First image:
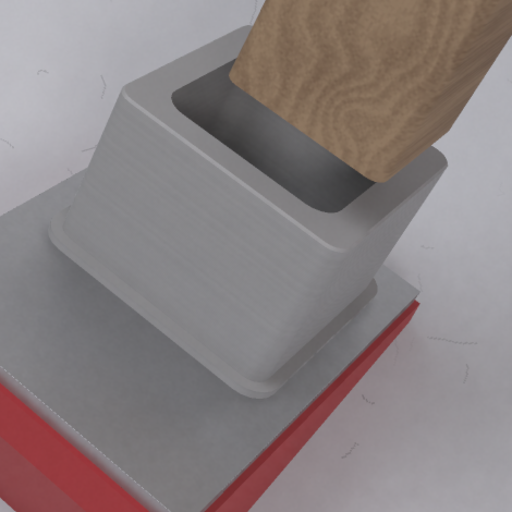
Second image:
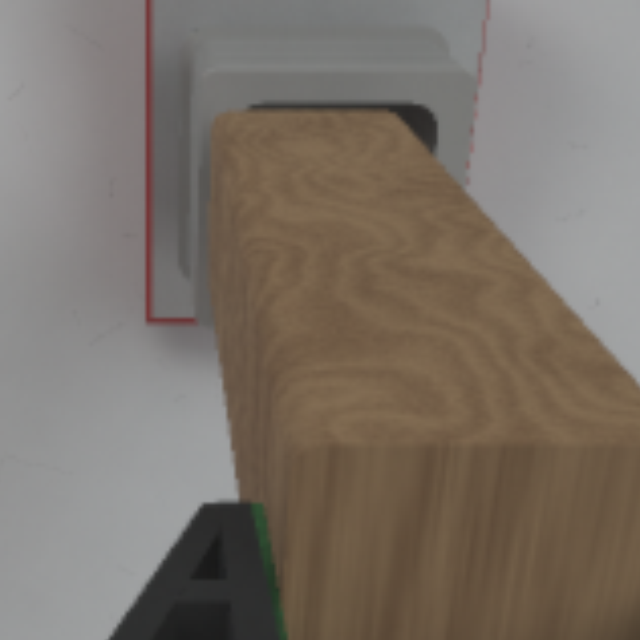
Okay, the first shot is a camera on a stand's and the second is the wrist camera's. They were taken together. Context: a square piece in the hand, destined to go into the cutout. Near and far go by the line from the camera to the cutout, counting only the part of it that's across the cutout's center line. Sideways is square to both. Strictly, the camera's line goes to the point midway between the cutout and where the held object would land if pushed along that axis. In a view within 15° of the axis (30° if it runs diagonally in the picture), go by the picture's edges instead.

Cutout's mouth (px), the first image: x=291, y=125
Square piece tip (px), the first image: x=342, y=101
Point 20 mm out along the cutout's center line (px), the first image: x=351, y=19
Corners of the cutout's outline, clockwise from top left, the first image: x=160, y=98, x=260, y=45, x=415, y=151, x=328, y=220
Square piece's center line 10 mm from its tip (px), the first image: x=373, y=46
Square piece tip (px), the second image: x=302, y=205
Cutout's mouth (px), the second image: x=330, y=205
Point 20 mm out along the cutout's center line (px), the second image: x=349, y=243
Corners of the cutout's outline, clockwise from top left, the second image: x=233, y=103, x=441, y=103, x=419, y=299, x=226, y=299
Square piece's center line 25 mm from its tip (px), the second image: x=324, y=257
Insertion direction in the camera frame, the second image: [0.00, -0.46, 0.89]
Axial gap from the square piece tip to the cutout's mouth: 9.7 mm
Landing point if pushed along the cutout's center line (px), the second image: x=294, y=188
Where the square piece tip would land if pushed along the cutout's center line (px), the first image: x=313, y=152

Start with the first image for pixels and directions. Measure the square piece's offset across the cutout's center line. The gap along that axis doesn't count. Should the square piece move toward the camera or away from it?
away

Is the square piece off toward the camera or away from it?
toward

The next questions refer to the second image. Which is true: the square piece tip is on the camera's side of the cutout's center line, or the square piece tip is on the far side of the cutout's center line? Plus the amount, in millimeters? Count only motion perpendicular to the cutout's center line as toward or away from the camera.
5.0 mm to the camera's side
